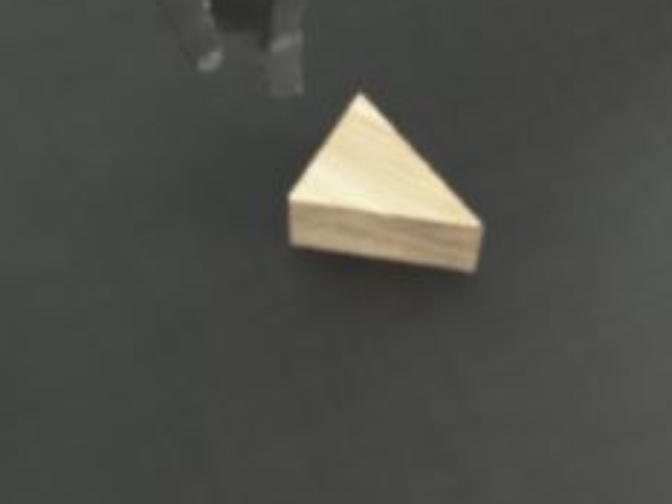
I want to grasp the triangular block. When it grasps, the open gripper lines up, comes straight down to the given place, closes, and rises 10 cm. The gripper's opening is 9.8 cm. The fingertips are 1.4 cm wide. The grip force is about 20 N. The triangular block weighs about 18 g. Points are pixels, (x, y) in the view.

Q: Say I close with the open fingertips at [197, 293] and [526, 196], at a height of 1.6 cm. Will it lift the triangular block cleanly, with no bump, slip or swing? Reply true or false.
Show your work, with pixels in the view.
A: Way in: clear.
The fingers overlap it by 1.3 cm from their tips.
Width at the pads: 2.2 cm
Once gripped, the pads press on it about 20° from head-on.
Weight: about 18 g
Center of mass: [375, 195], 1.6 cm horizontally from the middle of where it's gripped
The pads can hold that.
Answer: true
